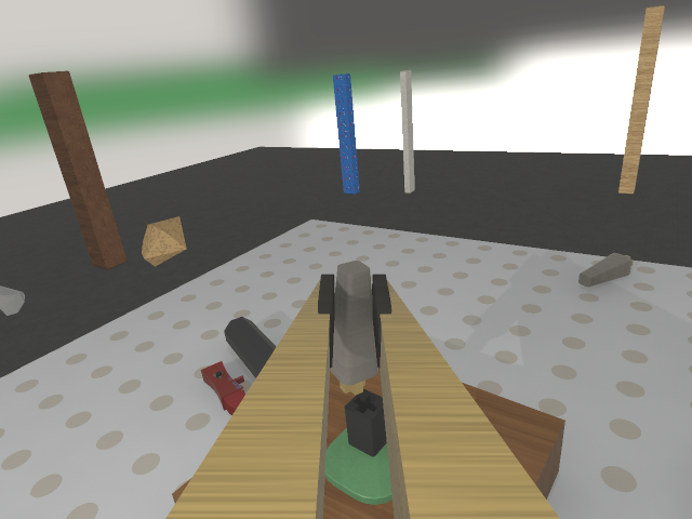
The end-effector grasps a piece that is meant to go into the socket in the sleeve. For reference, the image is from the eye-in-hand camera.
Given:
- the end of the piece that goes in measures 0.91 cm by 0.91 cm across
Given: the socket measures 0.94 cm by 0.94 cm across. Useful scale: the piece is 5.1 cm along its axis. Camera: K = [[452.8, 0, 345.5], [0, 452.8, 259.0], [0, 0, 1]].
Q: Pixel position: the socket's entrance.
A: [366, 403]
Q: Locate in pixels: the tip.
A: [352, 387]
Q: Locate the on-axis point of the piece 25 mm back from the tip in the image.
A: [353, 331]
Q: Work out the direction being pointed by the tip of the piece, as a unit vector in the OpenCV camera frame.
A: [0.00, 0.91, 0.41]
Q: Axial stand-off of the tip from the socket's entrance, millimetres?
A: 2 mm
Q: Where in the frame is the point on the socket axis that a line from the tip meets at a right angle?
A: [366, 399]
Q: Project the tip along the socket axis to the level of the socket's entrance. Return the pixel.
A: [353, 391]
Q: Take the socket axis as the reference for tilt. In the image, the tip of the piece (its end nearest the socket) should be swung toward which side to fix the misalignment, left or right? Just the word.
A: right
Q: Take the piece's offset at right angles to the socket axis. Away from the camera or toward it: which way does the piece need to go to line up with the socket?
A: toward
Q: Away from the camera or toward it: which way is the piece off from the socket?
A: away
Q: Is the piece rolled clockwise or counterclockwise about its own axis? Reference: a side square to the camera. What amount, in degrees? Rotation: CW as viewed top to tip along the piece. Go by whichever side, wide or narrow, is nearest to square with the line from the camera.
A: 32 deg counterclockwise
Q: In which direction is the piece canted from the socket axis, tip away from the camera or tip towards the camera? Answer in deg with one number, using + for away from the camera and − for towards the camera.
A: +1
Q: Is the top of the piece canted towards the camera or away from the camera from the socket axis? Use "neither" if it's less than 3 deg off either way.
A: neither
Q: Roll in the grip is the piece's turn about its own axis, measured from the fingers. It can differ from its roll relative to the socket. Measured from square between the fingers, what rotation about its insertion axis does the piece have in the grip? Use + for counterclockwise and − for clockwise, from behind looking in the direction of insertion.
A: 31°
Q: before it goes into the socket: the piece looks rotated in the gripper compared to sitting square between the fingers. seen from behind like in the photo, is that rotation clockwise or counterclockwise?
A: counterclockwise
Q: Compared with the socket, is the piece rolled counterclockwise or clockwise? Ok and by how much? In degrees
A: 20 deg clockwise
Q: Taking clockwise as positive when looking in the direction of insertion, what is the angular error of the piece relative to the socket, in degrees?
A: 20°
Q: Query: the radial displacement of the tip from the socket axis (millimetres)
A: 9
